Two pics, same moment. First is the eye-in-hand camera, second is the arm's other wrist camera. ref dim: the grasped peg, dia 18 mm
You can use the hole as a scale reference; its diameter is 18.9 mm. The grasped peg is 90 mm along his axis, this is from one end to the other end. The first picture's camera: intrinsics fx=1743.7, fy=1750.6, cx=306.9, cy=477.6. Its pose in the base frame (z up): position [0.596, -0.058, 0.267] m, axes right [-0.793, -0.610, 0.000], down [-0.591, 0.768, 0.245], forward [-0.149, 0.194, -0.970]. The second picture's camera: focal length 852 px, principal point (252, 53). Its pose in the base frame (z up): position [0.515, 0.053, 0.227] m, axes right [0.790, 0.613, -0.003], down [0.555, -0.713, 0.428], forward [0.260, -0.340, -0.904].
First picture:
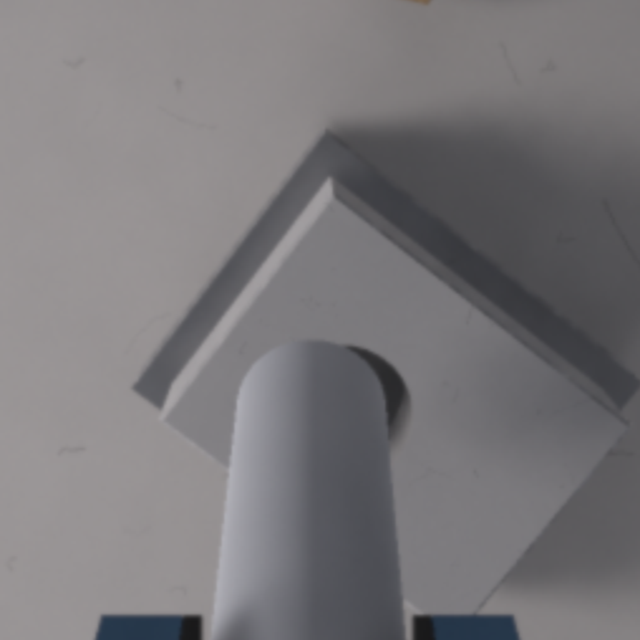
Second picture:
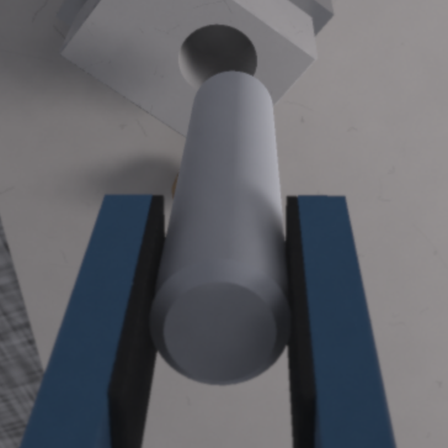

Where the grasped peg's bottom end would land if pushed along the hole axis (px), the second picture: (234, 78)
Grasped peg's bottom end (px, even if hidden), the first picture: (311, 403)
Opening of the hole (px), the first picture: (340, 416)
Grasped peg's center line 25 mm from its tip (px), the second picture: (230, 146)
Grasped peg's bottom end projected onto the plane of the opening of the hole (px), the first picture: (311, 380)
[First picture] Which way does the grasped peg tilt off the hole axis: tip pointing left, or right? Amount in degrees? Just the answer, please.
0.4° right
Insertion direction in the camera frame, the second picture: [0.00, -0.43, 0.90]
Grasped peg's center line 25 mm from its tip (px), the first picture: (310, 491)
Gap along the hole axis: 14 mm
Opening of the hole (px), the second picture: (217, 60)
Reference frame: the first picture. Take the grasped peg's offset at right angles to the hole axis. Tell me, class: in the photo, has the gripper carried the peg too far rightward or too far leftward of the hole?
It has carried it too far leftward.
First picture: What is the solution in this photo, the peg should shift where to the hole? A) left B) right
B
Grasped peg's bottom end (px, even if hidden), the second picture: (232, 107)
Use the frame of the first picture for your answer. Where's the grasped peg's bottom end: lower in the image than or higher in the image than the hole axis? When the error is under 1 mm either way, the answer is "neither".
Higher
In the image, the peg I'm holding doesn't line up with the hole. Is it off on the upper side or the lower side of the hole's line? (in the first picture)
upper
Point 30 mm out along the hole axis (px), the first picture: (345, 471)
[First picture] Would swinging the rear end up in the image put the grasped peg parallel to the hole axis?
Yes
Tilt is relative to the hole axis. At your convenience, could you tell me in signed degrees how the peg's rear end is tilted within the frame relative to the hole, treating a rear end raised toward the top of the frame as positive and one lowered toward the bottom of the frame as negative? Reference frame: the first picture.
-10.8°
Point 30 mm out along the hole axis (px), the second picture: (212, 123)
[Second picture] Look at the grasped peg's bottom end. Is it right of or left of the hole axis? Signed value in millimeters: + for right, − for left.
4
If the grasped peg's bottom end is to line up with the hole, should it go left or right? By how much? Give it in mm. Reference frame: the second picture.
4 mm left
